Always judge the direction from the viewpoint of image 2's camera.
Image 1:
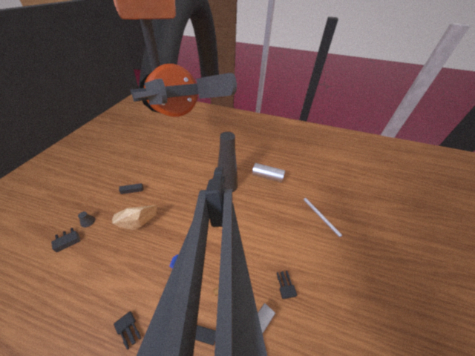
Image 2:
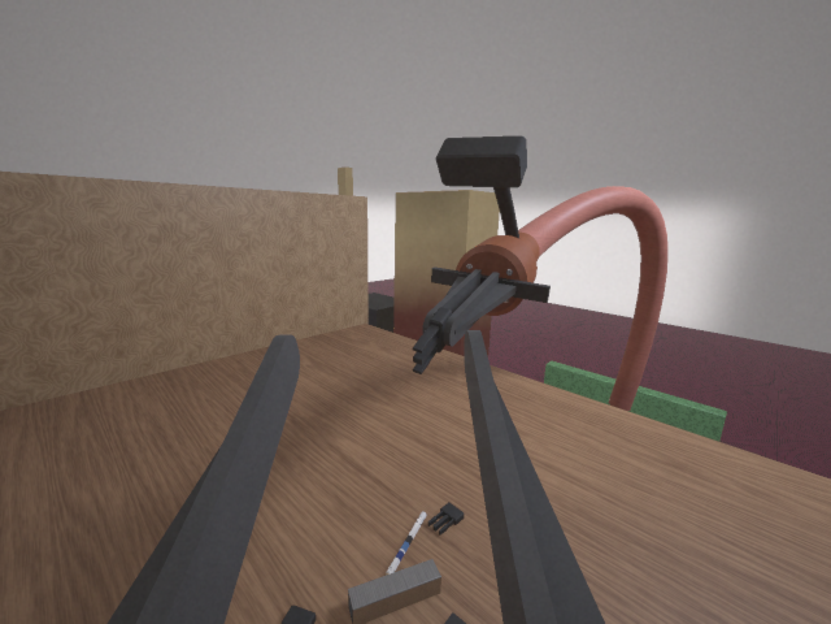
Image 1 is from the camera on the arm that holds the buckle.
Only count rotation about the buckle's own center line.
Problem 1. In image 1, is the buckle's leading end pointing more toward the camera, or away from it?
Away
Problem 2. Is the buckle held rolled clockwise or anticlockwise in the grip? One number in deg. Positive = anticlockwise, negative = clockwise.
-4.3
